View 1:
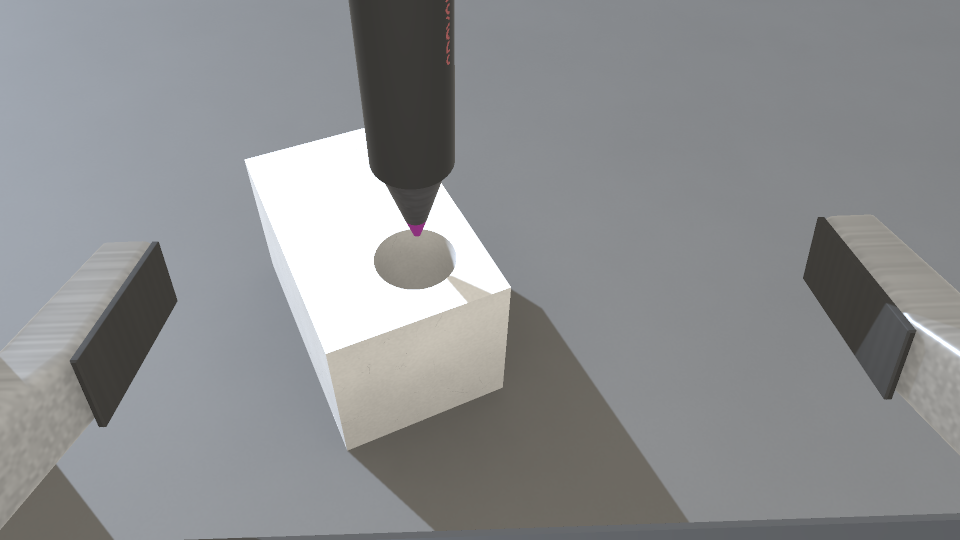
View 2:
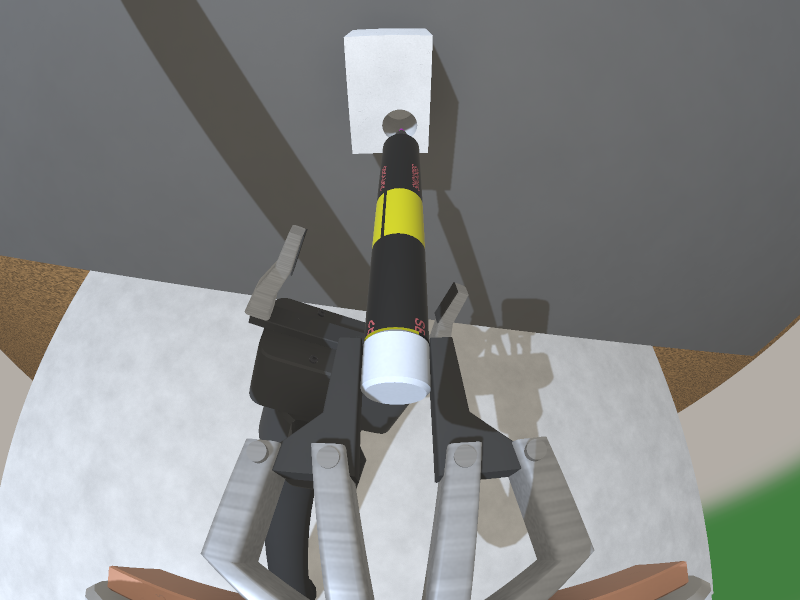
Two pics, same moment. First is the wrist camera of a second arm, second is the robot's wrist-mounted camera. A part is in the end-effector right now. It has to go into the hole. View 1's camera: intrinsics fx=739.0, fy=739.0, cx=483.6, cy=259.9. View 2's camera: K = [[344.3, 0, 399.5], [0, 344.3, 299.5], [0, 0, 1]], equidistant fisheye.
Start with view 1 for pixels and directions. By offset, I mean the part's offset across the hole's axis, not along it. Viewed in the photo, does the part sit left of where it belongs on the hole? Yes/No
No
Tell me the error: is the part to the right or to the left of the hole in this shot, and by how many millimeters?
To the right, 0.7 millimeters
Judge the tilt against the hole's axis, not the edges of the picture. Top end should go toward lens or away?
away
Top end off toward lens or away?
toward
